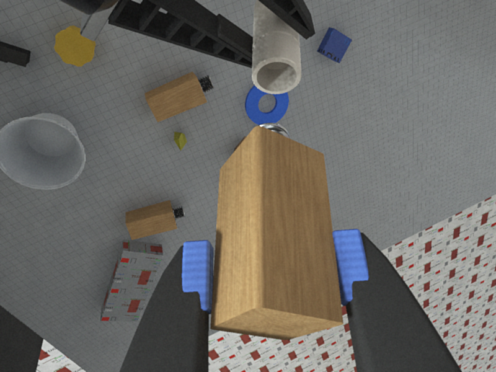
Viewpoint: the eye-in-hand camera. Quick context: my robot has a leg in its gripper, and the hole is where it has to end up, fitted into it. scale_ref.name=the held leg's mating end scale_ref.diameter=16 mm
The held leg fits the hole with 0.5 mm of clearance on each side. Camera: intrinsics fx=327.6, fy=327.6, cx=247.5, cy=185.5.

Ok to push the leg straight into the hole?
No. Tilt the leg's tail end 9 degrees away from the viewer, pivoting on its tip. Shift the leg 3.0 mm to the right. Then guide it straight in.
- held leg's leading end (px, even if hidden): (269, 136)
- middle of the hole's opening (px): (276, 77)
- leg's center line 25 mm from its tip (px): (270, 190)
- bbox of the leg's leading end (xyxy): [250, 122, 288, 149]
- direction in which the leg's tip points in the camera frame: [0.02, -0.81, 0.58]
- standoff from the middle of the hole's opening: 30.3 mm
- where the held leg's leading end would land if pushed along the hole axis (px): (269, 77)
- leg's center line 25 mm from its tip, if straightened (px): (269, 196)
